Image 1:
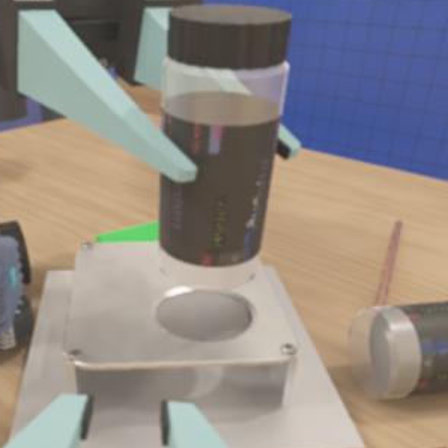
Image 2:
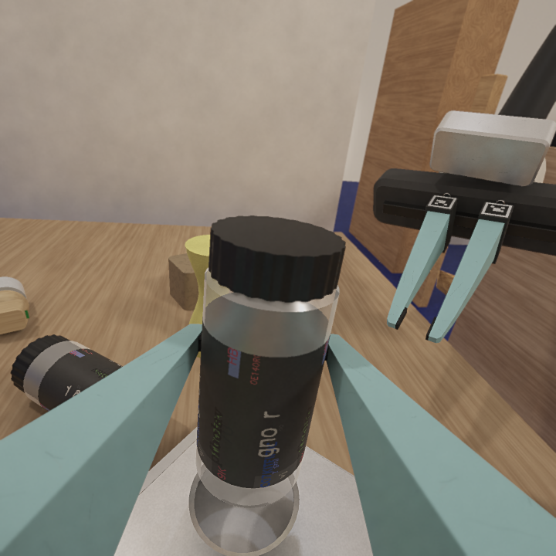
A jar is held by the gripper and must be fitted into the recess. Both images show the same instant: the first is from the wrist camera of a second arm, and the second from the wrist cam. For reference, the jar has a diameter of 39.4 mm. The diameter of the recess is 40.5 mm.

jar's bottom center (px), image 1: [207, 266]
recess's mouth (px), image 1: [204, 312]
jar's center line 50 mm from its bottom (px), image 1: [218, 141]
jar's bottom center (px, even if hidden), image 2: [248, 458]
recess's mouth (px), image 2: [245, 493]
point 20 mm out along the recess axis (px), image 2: [248, 461]
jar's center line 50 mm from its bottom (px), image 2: [263, 349]
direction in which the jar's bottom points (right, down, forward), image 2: [-0.13, 0.91, 0.39]
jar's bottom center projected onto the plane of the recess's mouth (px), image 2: [245, 492]
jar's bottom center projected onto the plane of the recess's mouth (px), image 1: [204, 312]
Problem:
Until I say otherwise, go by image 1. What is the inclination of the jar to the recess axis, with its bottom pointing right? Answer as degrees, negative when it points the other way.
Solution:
-1
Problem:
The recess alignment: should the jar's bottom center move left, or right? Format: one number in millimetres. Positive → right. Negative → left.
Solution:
0
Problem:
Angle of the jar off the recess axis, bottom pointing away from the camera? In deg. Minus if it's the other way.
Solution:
4
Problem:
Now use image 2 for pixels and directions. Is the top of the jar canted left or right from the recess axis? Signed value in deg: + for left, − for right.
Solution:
-1
